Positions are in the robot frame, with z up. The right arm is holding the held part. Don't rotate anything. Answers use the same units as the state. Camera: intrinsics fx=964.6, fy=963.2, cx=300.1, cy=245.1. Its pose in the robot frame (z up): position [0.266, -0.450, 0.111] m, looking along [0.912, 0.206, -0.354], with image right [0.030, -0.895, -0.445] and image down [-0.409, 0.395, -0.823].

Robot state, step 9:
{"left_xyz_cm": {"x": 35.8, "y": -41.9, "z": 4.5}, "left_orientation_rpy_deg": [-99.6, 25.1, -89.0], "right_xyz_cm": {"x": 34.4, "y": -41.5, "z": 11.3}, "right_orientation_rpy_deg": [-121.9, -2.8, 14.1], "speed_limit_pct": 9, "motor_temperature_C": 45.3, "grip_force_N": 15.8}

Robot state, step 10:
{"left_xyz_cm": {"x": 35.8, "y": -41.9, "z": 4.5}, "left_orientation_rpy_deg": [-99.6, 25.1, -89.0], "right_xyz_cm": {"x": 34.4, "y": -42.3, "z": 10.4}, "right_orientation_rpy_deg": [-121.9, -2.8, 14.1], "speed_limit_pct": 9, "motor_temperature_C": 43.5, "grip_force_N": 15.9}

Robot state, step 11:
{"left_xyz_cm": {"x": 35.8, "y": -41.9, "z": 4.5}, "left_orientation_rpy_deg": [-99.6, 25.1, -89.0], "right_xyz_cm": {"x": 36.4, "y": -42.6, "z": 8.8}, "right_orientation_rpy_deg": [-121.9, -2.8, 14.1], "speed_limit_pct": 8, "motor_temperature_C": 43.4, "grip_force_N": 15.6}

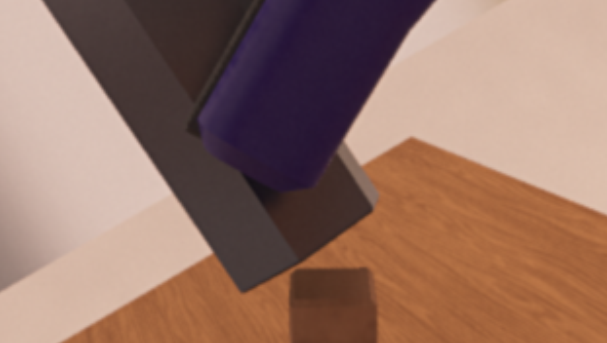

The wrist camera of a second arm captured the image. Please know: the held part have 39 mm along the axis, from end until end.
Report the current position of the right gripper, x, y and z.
{"x": 36.4, "y": -42.6, "z": 8.8}
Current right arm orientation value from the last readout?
[-121.9, -2.8, 14.1]
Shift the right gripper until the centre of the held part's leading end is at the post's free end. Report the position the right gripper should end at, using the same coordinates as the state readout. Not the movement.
{"x": 36.6, "y": -42.5, "z": 8.2}
